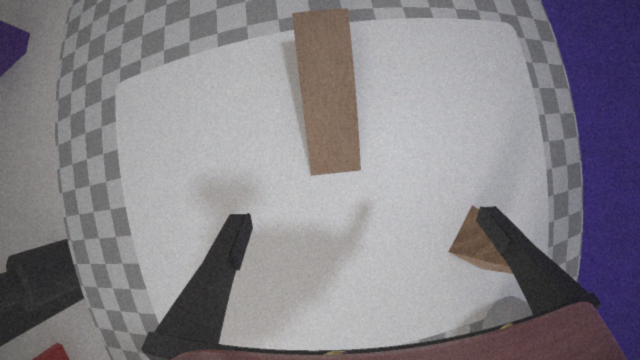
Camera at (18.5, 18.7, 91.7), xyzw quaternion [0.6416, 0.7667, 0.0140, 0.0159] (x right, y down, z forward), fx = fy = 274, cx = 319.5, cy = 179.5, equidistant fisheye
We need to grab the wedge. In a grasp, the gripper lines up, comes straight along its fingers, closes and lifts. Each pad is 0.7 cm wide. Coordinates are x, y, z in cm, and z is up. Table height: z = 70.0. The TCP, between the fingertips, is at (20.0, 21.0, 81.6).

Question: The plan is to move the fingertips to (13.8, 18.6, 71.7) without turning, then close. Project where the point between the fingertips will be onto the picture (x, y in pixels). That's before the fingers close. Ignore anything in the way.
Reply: (331, 105)

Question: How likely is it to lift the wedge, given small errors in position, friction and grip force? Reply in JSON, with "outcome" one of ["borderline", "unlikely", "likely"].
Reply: {"outcome": "likely"}
